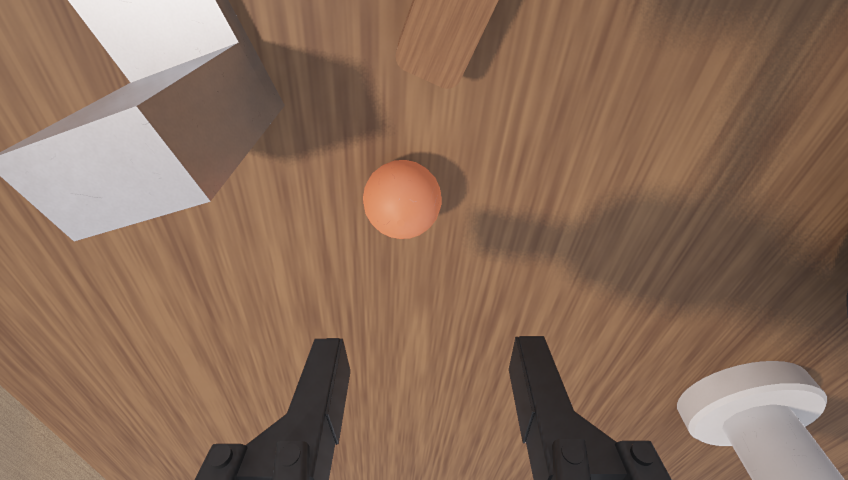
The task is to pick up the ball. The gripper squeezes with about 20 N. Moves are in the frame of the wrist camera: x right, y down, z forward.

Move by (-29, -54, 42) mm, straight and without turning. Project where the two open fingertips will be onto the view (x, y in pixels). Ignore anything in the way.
(296, 191) and (416, 189)

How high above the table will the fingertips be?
22 mm

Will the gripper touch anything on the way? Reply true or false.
true
